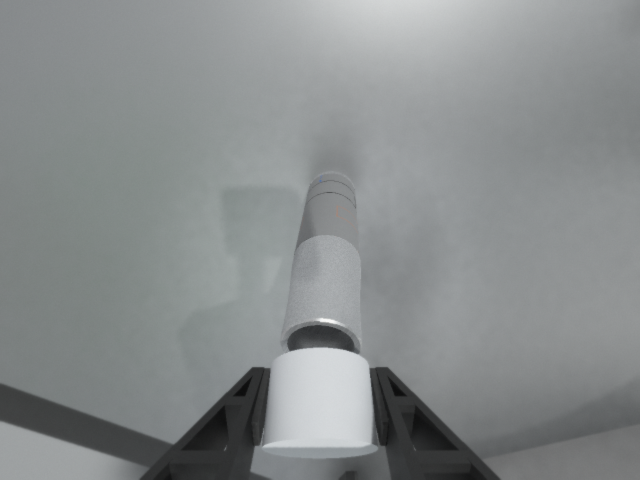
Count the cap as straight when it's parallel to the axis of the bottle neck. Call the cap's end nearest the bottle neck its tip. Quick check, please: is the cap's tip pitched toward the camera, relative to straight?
Yes
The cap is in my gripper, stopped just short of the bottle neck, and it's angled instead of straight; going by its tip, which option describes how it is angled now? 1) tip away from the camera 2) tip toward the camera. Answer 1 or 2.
2
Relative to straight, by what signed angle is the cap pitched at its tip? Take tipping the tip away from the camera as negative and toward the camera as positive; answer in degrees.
+10°
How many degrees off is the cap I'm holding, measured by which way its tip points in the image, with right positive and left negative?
-4°
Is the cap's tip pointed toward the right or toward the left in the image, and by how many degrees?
Toward the left, 4°
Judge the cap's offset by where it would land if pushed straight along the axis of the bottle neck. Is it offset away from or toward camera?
Away
